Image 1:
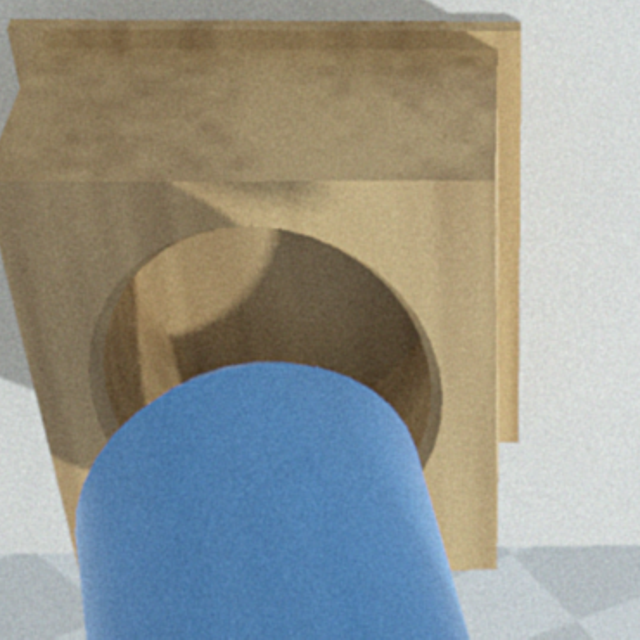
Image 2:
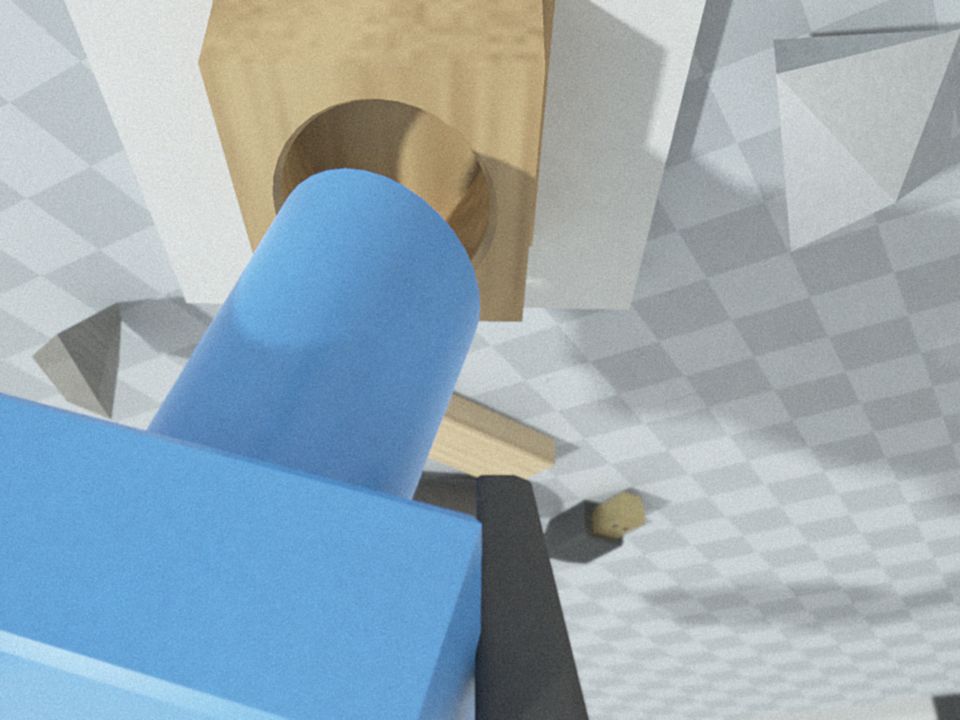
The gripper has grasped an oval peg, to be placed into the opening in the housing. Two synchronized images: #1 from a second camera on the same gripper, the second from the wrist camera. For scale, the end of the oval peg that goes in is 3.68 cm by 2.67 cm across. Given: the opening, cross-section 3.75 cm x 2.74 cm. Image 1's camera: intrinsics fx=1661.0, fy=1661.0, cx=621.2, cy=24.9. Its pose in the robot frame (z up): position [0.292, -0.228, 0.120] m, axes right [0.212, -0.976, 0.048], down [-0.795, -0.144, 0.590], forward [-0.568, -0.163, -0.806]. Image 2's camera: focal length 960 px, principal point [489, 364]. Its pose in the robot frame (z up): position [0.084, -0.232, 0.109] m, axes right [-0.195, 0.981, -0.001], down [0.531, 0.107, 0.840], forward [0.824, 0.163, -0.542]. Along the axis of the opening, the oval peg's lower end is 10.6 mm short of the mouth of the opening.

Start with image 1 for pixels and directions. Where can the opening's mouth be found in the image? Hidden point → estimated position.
[268, 397]
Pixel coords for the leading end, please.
[252, 500]
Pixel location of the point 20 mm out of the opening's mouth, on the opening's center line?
[235, 602]
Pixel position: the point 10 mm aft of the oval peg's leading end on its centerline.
[273, 611]
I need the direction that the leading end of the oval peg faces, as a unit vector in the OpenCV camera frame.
[-0.32, -0.63, 0.71]
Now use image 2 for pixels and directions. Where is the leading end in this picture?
[381, 276]
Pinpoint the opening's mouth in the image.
[386, 213]
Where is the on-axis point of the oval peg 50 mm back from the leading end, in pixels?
[202, 645]
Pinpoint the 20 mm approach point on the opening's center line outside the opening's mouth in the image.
[376, 338]
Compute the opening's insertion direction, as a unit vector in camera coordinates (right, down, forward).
[0.00, -0.84, 0.54]
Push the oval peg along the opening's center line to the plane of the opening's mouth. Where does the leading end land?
[386, 213]
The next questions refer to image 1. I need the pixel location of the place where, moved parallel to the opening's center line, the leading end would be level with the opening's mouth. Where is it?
[268, 397]
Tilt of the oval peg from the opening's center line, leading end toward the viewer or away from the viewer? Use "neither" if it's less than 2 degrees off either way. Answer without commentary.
neither
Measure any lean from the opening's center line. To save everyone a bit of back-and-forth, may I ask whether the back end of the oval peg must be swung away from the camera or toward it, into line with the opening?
Toward
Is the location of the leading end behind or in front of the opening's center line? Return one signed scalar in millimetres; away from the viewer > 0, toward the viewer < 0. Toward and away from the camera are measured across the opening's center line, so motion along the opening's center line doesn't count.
0
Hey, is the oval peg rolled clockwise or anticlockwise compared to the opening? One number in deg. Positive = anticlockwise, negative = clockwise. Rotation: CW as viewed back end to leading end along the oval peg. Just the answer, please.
1
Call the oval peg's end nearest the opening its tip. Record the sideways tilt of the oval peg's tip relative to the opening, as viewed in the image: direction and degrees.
Left, 17°
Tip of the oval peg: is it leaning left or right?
Left.
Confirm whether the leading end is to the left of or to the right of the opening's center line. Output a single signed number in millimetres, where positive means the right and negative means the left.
0
